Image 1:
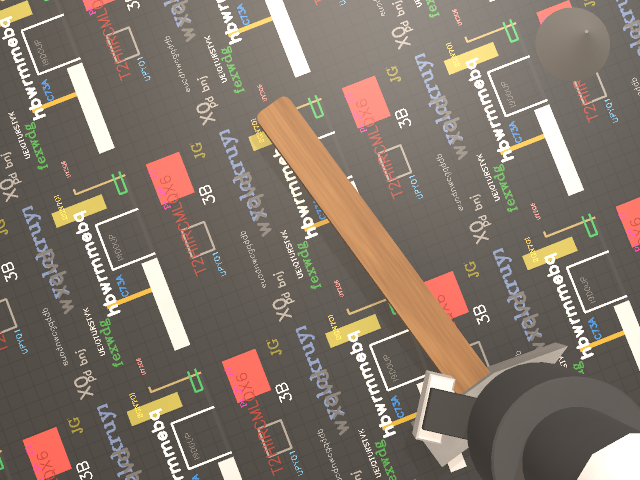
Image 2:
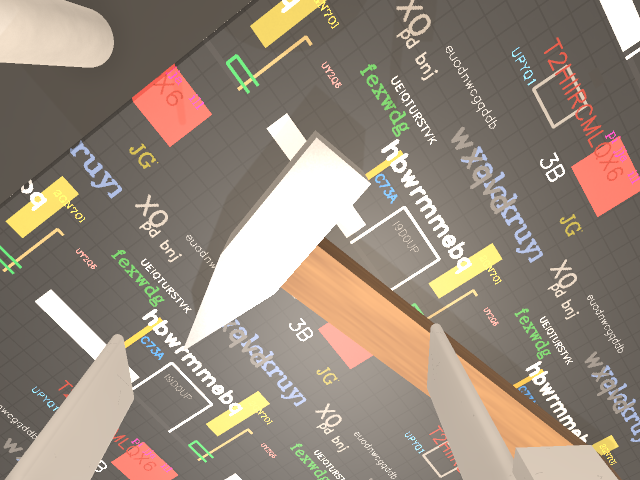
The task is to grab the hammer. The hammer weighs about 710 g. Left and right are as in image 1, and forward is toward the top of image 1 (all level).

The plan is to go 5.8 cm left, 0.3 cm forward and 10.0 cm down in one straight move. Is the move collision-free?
No
